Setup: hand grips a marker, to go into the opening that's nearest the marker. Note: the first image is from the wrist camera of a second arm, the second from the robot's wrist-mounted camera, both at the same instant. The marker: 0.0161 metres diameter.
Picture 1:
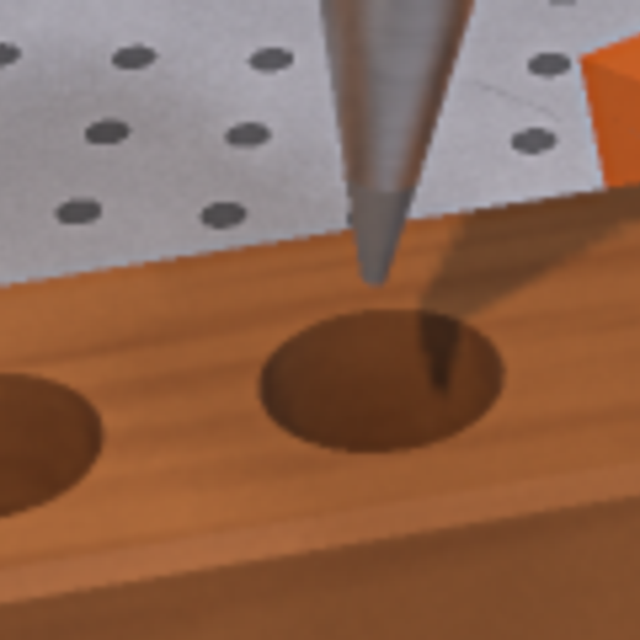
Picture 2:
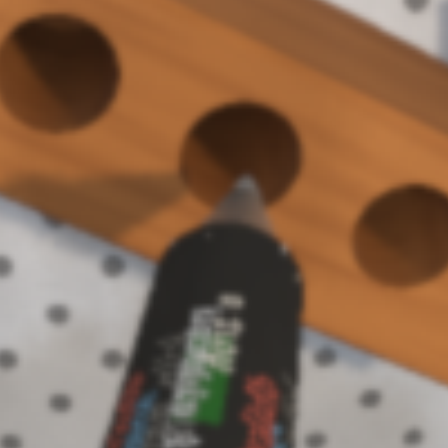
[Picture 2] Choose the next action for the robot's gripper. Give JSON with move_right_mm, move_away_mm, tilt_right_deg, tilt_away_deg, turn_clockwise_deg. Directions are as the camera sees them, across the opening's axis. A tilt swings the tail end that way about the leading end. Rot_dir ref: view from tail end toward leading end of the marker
{"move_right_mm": 0.0, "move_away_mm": 0.1, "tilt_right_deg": 9, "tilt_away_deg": 4, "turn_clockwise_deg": 0}
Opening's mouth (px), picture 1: (381,379)
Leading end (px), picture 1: (373,279)
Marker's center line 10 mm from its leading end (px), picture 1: (385,127)
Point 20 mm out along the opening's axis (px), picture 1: (355,91)
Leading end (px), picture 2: (246,182)
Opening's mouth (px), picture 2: (241,159)
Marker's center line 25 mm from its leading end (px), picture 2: (231,275)
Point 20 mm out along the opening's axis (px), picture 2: (258,229)
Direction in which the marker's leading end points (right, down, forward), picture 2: [0.17, -0.39, 0.90]
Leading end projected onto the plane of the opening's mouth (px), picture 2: (241,158)
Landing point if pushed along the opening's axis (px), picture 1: (382,379)
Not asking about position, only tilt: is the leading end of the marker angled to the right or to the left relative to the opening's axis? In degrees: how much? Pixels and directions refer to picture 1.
9° left
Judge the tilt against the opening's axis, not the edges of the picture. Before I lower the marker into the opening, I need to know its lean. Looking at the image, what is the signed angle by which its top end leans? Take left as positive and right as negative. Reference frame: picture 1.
-9°
